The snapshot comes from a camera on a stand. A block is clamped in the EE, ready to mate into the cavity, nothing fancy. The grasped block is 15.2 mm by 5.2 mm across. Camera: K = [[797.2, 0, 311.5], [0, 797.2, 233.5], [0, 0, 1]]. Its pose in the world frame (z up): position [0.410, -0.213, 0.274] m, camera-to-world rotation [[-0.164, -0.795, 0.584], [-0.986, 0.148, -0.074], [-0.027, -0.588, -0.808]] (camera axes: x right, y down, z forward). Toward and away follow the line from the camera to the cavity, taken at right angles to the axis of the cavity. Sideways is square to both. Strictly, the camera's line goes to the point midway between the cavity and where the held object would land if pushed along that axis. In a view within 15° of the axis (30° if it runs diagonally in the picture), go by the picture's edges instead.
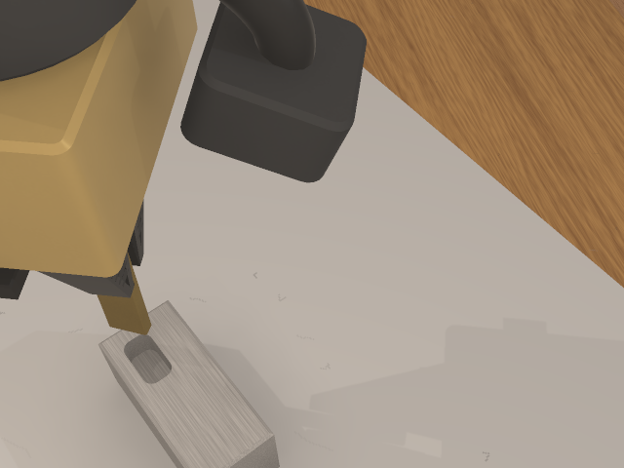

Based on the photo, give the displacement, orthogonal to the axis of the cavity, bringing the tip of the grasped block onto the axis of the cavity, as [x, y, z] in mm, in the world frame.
[-5.9, -2.9, 0.0]
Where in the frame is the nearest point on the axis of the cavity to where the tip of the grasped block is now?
[139, 339]
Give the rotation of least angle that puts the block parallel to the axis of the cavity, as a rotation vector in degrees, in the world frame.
[-1, -3, 0]
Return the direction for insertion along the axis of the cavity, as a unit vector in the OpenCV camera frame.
[0.03, 0.59, 0.81]
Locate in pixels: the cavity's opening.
[147, 358]
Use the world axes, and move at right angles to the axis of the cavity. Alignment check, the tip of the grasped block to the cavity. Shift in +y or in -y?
-y
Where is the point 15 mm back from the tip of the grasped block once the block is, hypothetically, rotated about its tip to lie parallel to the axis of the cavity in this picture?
[121, 305]
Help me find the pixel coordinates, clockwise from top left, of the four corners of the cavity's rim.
[120, 347], [146, 330], [175, 370], [149, 387]
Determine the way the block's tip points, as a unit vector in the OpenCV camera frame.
[0.02, 0.63, 0.77]
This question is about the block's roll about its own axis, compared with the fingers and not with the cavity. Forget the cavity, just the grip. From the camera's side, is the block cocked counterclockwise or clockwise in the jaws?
clockwise
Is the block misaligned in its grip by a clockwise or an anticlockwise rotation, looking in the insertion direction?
Clockwise
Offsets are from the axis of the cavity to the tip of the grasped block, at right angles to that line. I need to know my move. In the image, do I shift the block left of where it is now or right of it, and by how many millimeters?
Right of it, 1.0 mm
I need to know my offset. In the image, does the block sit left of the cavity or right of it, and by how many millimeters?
Left of it, 1.0 mm
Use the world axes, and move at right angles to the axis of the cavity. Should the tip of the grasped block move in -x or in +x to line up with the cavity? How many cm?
-x, 0.59 cm
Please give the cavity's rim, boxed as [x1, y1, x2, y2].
[120, 330, 175, 387]
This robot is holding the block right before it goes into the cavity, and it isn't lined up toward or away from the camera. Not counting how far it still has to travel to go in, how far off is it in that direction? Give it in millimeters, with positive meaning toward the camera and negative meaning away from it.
-6.5 mm
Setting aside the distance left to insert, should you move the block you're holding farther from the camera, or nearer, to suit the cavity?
Nearer
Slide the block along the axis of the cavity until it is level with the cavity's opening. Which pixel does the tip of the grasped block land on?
[139, 346]
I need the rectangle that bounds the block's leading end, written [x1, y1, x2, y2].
[111, 318, 149, 334]
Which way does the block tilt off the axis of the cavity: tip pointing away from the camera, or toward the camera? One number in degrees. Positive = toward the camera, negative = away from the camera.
3
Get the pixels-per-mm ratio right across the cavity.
2.7
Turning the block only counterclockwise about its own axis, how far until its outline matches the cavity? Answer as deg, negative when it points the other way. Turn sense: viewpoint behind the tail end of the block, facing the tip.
-37
